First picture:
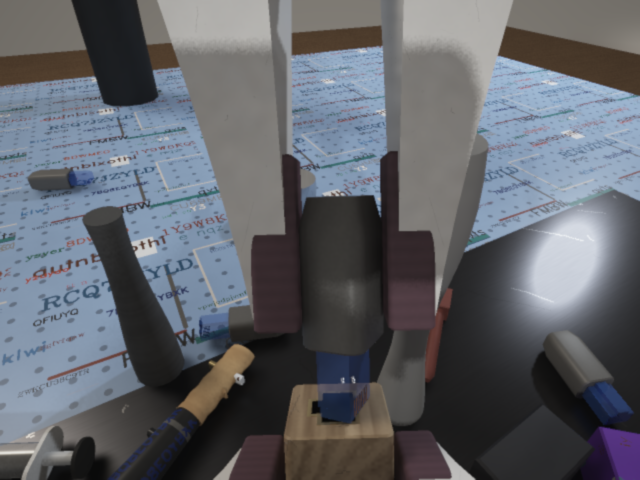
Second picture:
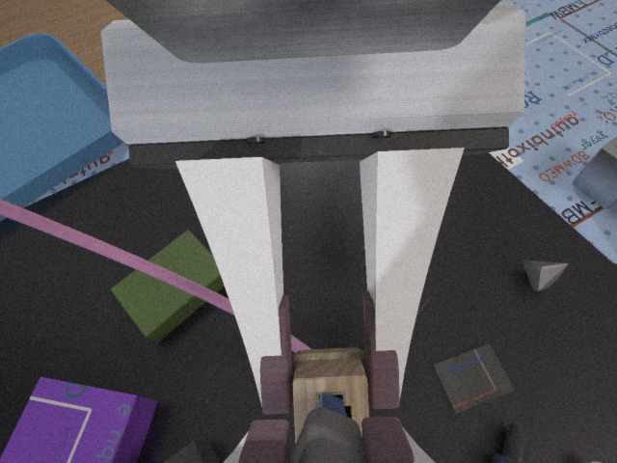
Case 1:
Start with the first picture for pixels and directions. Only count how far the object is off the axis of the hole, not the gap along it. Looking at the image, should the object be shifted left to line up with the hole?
Yes

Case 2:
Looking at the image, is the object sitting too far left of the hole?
No

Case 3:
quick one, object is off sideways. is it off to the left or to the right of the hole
to the right

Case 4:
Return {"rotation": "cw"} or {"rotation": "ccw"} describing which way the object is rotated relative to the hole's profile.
{"rotation": "cw"}

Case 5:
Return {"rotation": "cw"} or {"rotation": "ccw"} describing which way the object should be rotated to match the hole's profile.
{"rotation": "ccw"}
